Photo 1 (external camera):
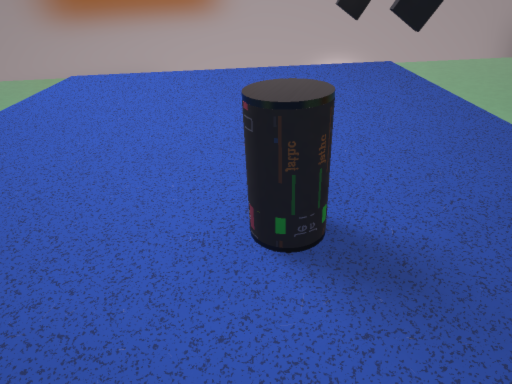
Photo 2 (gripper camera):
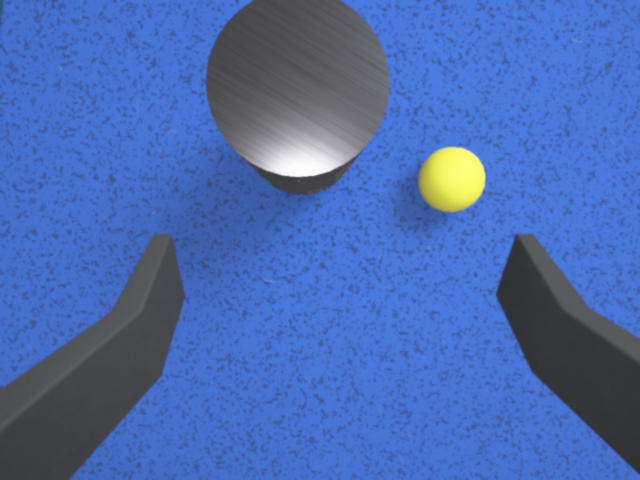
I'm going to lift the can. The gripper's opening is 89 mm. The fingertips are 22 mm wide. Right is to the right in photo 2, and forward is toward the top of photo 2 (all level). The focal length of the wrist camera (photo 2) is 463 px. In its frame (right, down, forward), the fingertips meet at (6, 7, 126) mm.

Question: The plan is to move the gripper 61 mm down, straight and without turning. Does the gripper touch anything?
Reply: No.

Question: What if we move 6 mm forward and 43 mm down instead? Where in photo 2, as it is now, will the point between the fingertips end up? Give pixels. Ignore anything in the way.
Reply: (334, 239)

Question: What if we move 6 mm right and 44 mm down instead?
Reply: (350, 255)

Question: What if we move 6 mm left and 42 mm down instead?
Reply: (316, 255)

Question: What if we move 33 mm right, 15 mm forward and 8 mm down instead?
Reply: (453, 210)

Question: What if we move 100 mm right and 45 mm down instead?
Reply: (601, 254)

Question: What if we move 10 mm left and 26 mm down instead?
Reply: (306, 257)

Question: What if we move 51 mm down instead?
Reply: (332, 254)

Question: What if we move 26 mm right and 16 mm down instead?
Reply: (423, 261)
